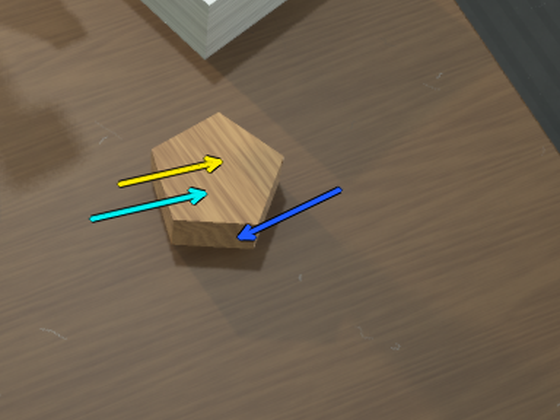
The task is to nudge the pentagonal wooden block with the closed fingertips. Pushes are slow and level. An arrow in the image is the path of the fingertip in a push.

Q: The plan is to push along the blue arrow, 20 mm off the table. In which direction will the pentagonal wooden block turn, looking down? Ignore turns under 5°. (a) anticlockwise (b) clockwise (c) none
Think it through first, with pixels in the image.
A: The push goes from [339, 189] to [240, 237].
In the image, it goes mostly left.
The center of mass is at [215, 184]. Projected to the push's height, it's at [216, 177].
The push's line passes below the center of mass.
Pushing left, below the center of mass, turns it clockwise.
Answer: b
